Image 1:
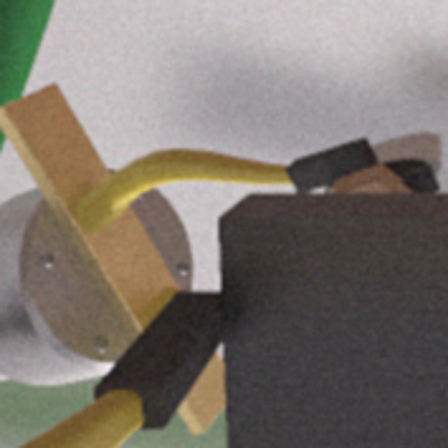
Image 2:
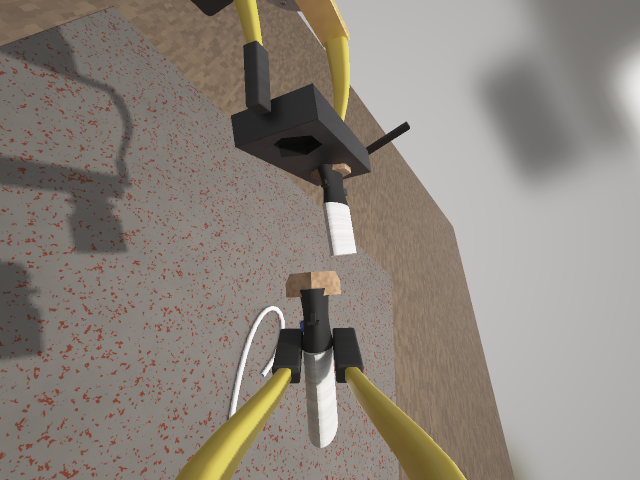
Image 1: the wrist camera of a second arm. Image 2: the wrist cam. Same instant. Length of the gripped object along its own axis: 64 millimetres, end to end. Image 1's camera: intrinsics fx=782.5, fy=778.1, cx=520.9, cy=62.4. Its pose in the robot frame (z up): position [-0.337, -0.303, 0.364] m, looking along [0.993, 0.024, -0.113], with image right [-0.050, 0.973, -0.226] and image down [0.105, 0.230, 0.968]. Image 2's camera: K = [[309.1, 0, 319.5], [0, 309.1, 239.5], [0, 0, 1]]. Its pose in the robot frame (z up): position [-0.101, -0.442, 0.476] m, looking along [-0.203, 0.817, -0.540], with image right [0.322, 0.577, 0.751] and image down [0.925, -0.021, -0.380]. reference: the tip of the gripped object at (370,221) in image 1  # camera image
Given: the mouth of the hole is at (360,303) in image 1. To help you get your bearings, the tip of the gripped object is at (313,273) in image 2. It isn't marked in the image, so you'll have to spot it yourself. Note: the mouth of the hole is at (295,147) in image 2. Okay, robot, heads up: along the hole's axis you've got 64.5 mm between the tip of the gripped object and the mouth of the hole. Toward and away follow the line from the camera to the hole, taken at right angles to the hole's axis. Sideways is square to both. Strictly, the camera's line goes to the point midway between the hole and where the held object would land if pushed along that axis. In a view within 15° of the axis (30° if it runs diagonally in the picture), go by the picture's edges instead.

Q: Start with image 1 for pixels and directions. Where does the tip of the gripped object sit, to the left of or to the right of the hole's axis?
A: Left

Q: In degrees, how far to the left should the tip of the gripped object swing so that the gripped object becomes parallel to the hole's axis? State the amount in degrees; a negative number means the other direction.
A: 6

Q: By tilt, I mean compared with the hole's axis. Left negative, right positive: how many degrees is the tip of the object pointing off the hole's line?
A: 6°

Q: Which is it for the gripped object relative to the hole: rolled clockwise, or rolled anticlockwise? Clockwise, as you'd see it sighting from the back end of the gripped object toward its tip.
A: Clockwise

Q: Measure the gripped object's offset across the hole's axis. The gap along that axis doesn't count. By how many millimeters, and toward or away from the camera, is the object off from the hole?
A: 9 mm away from the camera.

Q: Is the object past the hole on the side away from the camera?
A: Yes
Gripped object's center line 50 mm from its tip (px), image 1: (384,168)
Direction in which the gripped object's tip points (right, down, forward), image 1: [0.09, 0.16, -0.98]
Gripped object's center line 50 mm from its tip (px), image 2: (321,388)
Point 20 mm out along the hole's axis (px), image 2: (300,185)
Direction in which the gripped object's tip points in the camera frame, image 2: [-0.07, -0.99, 0.15]
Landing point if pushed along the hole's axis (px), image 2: (292,138)
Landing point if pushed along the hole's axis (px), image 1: (305,324)

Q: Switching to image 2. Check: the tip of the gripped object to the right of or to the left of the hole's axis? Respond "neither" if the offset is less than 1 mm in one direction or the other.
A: neither
